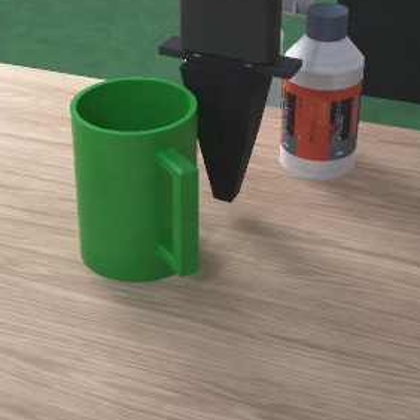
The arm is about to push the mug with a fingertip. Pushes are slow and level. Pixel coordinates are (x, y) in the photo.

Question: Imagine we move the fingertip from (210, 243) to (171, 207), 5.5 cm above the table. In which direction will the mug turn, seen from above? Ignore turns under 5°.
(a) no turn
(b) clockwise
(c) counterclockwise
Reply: a
